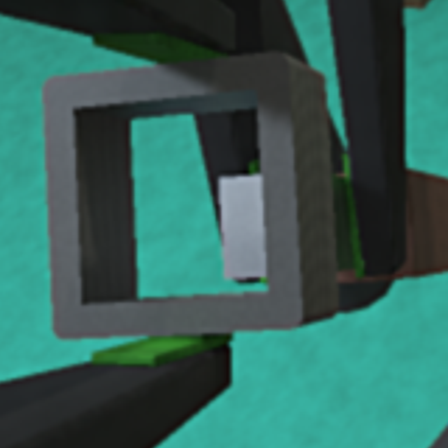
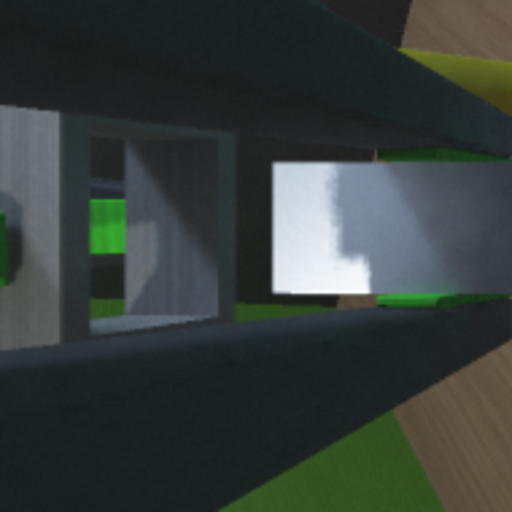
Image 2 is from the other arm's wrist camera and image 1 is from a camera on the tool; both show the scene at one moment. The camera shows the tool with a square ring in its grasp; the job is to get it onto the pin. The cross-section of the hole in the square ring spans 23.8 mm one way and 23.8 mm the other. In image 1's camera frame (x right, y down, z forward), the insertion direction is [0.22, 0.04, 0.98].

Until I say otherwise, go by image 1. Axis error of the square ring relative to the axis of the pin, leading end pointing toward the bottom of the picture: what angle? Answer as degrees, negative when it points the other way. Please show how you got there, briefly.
Leading end at (217, 202)
10 mm back along its center line: (180, 199)
If it were straight, that would be at (180, 199)
The difference has a component of 0.1 px toward the top of the picture
At about 8.26 px/mm, that's 0.1 / 8.26 = 0.0 mm
Its back end leans asin(0.0 / 10) = 0° that way
=> 0
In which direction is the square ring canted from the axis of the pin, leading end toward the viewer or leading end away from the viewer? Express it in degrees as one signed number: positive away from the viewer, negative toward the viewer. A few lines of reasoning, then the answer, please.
If it were straight, the square ring would be seen about 26° from end-on
It's seen about 26° from end-on
Its back end leans 26 - 26 = 0°
=> 0
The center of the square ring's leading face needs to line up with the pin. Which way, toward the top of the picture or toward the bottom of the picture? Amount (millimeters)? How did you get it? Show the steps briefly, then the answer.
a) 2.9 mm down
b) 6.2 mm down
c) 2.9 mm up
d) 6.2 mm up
Leading end at (217, 202), pin at (268, 225)
Gap along the axis ≈ 16.8 mm
Pushed straight on, it lands at (267, 205)
Its miss has a component of 19.9 px toward the top of the picture
Scale that way ≈ 6.78 px/mm
Offset = 19.9 / 6.78 = 2.9 mm
=> a
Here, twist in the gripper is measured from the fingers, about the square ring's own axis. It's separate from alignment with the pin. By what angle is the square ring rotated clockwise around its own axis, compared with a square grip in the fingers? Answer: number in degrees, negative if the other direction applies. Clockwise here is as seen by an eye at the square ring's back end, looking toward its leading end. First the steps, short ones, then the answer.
Across its leading end, its midline runs from (211, 81) to (223, 324)
Square in the fingers, that would run from (219, 80) to (215, 324)
So it's rolled about 4° anticlockwise
=> -4
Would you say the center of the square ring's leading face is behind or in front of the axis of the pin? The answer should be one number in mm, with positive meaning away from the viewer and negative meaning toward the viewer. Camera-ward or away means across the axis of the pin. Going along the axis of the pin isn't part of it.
+0.3
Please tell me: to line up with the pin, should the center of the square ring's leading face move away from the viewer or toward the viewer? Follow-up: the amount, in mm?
0.3 mm toward
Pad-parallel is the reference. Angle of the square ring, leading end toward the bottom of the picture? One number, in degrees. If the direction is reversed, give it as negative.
+2
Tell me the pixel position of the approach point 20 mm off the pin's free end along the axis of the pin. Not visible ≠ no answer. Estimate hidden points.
(207, 224)
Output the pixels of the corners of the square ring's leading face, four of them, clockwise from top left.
(102, 92), (326, 69), (340, 319), (112, 330)
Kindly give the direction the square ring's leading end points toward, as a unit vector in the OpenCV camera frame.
[0.22, 0.04, 0.98]
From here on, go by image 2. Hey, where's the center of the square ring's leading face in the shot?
(161, 227)
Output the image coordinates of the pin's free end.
(305, 227)
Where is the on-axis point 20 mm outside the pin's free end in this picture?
(151, 227)
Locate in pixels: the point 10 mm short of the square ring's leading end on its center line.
(83, 227)
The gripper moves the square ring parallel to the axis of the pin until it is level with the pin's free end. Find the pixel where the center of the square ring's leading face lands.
(293, 227)
